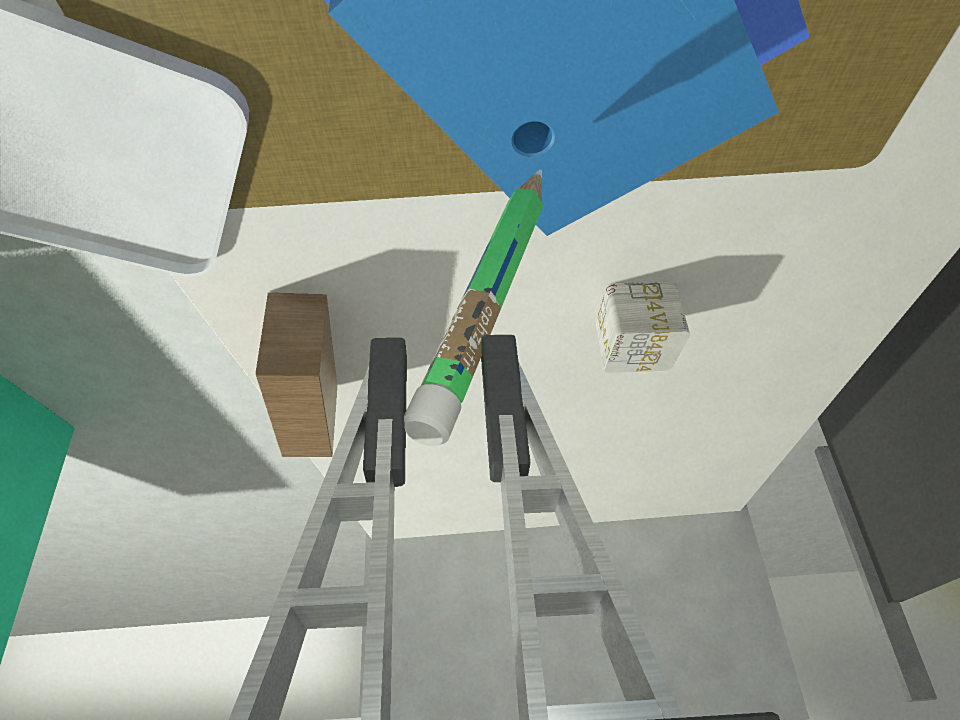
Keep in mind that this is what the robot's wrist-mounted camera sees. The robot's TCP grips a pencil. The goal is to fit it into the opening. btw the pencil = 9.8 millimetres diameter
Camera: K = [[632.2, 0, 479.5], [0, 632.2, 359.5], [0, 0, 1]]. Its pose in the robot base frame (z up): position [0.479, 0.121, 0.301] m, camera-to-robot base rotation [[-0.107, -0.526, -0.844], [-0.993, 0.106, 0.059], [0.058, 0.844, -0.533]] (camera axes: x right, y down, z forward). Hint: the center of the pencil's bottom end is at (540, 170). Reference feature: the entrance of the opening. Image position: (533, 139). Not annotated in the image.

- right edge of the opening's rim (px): (552, 135)
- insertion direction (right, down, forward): [-0.06, -0.84, 0.53]
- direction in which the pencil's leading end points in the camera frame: [0.30, -0.73, 0.62]
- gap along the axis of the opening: 9.9 mm
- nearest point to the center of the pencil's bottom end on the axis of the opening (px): (536, 162)
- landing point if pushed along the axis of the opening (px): (536, 147)
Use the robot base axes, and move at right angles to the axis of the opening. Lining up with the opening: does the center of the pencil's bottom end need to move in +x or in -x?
+x
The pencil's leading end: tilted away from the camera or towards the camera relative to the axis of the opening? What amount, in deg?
12 degrees away
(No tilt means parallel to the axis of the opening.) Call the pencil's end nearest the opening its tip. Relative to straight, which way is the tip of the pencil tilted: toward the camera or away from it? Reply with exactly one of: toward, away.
away
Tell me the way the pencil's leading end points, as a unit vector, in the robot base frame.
[-0.17, -0.34, -0.93]
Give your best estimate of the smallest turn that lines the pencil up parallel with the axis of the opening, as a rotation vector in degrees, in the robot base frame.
[20, -10, 0]
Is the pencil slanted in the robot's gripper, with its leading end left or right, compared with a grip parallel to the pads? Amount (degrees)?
21 degrees right
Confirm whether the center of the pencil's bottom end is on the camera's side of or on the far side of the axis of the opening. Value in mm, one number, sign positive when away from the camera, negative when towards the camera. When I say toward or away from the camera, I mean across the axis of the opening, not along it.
3.1
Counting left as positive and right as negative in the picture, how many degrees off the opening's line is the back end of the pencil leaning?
19°
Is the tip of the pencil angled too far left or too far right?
Too far right
